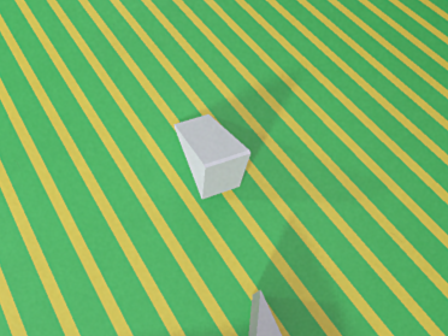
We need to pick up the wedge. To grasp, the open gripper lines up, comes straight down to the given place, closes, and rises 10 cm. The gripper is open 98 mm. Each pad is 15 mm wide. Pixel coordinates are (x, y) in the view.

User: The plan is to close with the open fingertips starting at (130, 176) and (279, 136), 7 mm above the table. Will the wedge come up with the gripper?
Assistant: Yes.
